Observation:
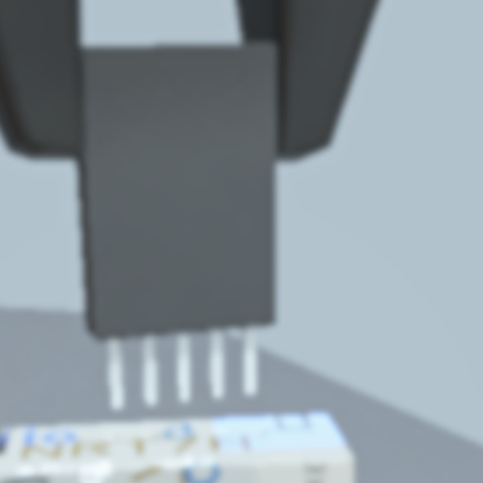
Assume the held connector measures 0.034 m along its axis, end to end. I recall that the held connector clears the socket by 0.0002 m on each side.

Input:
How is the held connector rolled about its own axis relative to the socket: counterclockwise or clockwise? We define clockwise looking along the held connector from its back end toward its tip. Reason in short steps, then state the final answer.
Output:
Across its tip, its midline runs from (111, 406) to (253, 392)
Matched to the socket, that would run from (109, 402) to (257, 396)
So it's rolled about 13° counterclockwise
Final answer: Counterclockwise
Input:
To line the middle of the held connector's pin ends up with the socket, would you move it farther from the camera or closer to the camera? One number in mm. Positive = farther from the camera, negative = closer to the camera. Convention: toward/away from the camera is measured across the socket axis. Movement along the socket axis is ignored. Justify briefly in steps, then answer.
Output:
Tip at (183, 399), socket at (185, 435)
Gap along the axis ≈ 1.7 mm
Pushed straight in, it lands at (183, 415)
Its miss has a component of 20.4 px farther from the camera
Scale that way ≈ 2.87 px/mm
Offset = 20.4 / 2.87 = 7.1 mm
Final answer: -7.1
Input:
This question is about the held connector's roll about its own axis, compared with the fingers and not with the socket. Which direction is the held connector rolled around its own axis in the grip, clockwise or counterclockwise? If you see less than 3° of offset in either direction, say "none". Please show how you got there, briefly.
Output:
Across its tip, its midline runs from (111, 406) to (253, 392)
Square in the fingers, that would run from (113, 409) to (249, 390)
So it's rolled about 7° clockwise
Final answer: Clockwise
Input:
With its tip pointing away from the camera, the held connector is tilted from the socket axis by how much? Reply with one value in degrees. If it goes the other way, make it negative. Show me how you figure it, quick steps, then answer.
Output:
If it were straight, the held connector would be seen about 75° from end-on
It's seen about 75° from end-on
Its back end leans 75 - 75 = 0°
Final answer: 0
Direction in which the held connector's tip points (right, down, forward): [0.03, 0.94, 0.34]
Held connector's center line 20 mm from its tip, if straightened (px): (177, 197)
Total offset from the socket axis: 7.1 mm
